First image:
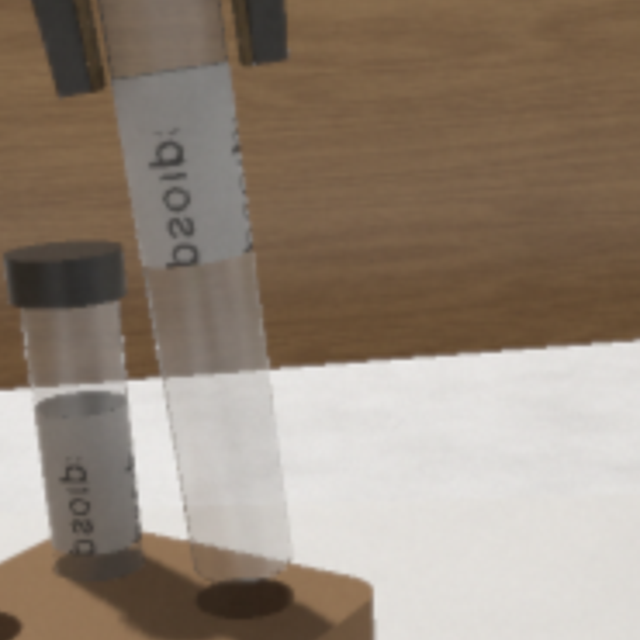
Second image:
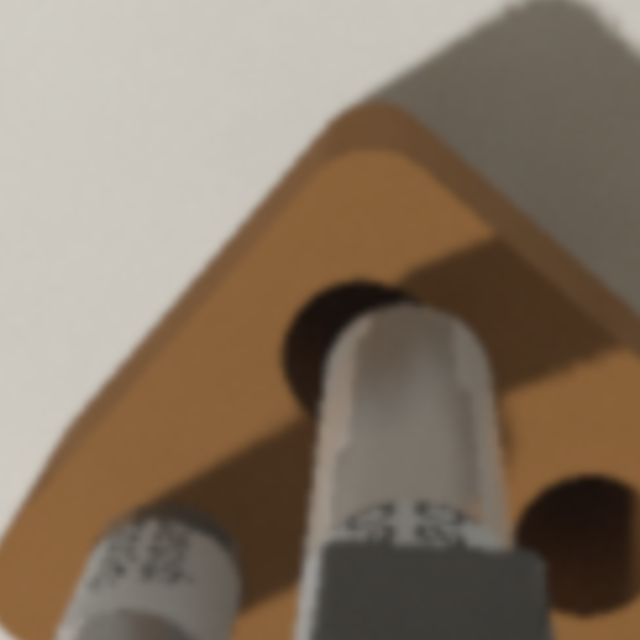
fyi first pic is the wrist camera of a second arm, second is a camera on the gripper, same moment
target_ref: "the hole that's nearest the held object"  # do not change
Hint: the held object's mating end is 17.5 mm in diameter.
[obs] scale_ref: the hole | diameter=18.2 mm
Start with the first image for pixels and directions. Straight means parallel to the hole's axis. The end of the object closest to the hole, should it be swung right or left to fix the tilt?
It should be swung left.
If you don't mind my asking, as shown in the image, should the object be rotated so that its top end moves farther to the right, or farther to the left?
Its top end should move 5° farther to the right.
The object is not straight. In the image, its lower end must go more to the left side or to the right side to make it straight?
left
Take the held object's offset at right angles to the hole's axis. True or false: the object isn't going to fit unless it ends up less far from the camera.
False
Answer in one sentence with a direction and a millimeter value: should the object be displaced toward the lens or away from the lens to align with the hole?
It should be displaced 5.1 mm away from the lens.
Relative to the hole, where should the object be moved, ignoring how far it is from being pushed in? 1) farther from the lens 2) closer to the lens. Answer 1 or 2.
1
